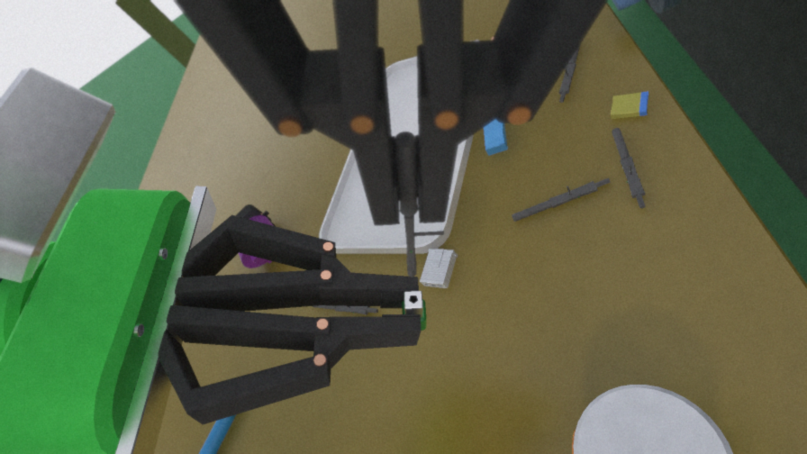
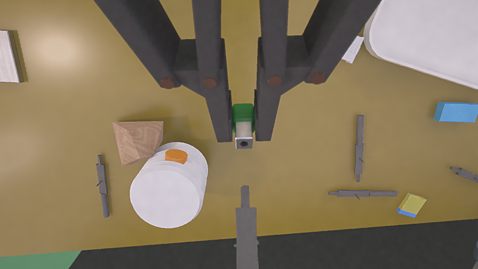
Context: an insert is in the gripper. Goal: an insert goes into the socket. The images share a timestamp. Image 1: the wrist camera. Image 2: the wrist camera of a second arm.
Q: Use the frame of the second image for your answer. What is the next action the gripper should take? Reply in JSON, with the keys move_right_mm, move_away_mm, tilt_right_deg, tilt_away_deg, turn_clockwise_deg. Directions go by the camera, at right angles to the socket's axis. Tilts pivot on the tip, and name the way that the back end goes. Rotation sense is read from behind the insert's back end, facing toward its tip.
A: {"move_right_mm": 0.0, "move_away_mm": 0.0, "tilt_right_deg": 0, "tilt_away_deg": 0, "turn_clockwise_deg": 0}
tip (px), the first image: (412, 273)
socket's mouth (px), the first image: (413, 299)
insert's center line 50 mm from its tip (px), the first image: (408, 194)
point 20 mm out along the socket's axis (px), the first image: (412, 277)
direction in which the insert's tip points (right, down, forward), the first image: [0.04, 0.56, 0.82]
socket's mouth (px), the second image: (244, 143)
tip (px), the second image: (245, 187)
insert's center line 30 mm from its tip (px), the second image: (247, 265)
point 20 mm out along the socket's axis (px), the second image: (245, 179)
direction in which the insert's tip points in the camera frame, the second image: [-0.01, -0.72, 0.69]
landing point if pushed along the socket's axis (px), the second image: (244, 143)
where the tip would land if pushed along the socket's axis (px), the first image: (413, 299)
